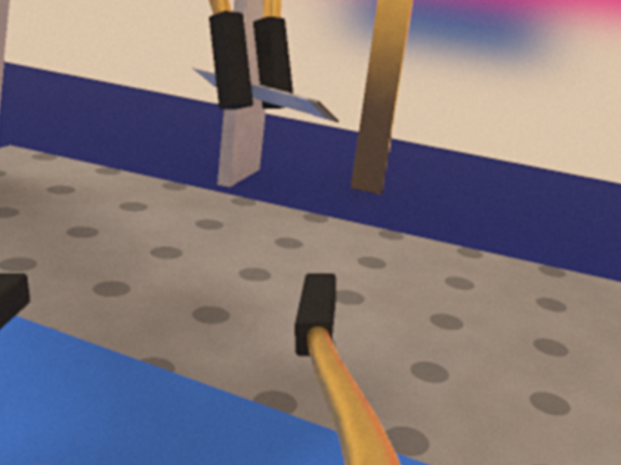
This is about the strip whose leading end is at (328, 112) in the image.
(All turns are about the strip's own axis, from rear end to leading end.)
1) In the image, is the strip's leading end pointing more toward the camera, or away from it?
Toward
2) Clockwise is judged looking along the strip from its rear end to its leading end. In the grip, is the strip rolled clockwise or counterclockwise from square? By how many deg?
Counterclockwise, 31°
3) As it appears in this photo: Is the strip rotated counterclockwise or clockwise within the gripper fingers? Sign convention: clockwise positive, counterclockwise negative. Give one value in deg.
31
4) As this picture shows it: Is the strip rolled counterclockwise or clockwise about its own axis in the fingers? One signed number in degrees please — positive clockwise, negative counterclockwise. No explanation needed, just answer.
31
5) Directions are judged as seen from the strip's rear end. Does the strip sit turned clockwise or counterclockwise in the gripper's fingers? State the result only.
Counterclockwise
